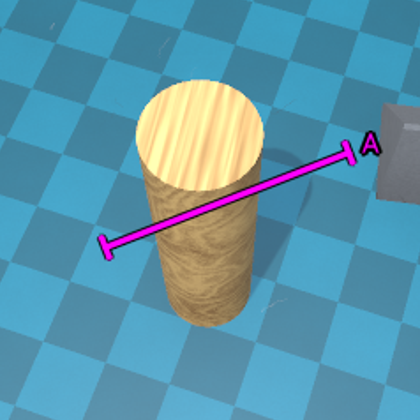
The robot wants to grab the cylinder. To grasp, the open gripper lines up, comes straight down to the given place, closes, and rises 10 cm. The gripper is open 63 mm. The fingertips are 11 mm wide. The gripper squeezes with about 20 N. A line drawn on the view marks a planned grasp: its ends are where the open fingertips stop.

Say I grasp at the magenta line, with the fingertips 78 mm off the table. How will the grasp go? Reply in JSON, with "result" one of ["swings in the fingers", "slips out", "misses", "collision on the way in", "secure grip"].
{"result": "secure grip"}
